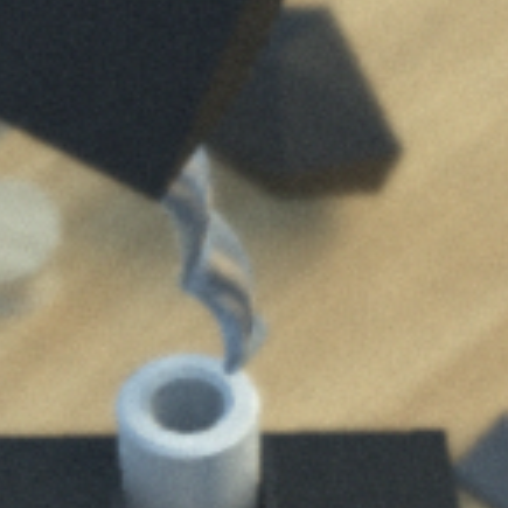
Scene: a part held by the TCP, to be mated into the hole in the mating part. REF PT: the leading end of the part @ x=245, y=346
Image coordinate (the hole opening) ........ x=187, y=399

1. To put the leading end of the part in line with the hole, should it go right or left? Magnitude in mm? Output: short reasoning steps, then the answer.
Leading end at x=245, y=346, hole at x=187, y=399
Gap along the axis ≈ 1.8 mm
Pushed straight in, it lands at x=245, y=368
Its miss has a component of 58.4 px right
Scale that way ≈ 16.39 px/mm
Offset = 58.4 / 16.39 = 3.6 mm
So: Left, 3.6 mm

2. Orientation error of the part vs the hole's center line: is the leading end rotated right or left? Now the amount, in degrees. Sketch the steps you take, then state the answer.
Leading end at x=245, y=346
10 mm back along its center line: x=206, y=258
If it were straight, that would be at x=245, y=214
The difference has a component of 40.5 px left
At about 18.15 px/mm, that's 40.5 / 18.15 = 2.2 mm
Its rear end leans asin(2.2 / 10) = 13° that way, so its leading end points right
So: Right, 13 degrees

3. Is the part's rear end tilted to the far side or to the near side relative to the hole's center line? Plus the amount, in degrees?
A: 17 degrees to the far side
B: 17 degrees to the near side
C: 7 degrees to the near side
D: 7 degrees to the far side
B

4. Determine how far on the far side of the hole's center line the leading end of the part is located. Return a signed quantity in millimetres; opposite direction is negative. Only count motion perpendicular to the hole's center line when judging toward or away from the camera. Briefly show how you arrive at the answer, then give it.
Leading end at x=245, y=346, hole at x=187, y=399
Gap along the axis ≈ 1.8 mm
Pushed straight in, it lands at x=245, y=368
Its miss has a component of 30.4 px to the far side
Scale that way ≈ 11.76 px/mm
Offset = 30.4 / 11.76 = 2.6 mm
So: +2.6
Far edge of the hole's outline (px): x=187, y=371
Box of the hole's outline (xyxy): [148, 371, 226, 428]
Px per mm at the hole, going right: 16.5
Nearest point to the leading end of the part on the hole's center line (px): x=186, y=378
